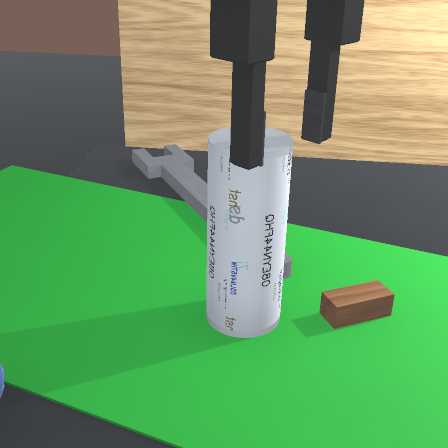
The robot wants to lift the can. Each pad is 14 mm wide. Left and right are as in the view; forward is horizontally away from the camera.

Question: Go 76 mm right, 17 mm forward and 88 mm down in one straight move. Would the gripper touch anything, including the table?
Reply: No.
